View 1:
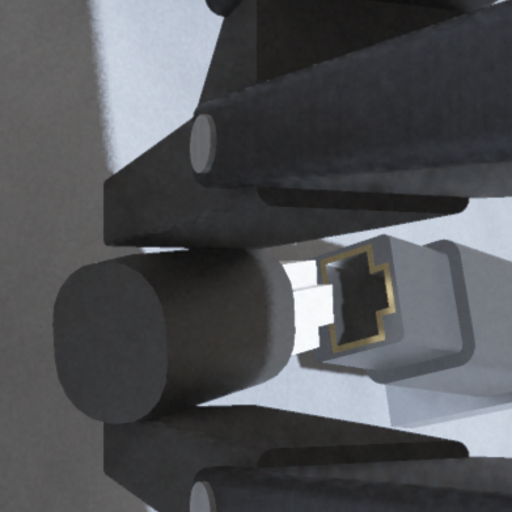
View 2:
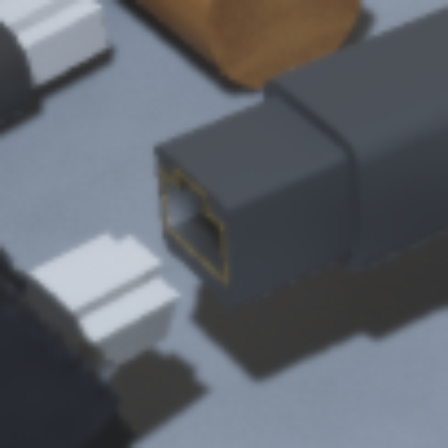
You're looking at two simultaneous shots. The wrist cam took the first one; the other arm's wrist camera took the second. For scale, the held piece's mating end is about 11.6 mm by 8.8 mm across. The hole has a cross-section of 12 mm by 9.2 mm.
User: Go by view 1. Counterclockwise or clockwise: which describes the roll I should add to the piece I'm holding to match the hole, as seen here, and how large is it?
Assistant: Counterclockwise, 14°.
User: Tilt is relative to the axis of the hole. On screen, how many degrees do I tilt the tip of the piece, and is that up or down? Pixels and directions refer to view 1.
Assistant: 10°, down
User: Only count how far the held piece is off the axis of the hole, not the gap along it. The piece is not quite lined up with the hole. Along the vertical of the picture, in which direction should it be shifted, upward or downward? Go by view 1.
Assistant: Upward
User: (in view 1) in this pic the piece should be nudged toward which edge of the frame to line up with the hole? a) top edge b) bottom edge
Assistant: a
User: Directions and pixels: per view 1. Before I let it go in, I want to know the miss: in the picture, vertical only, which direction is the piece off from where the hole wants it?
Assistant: Down
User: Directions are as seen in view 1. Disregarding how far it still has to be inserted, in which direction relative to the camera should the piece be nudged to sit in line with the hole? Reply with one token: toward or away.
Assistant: toward
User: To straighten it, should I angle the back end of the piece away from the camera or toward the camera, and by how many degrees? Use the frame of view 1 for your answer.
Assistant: Away from the camera, 14 degrees
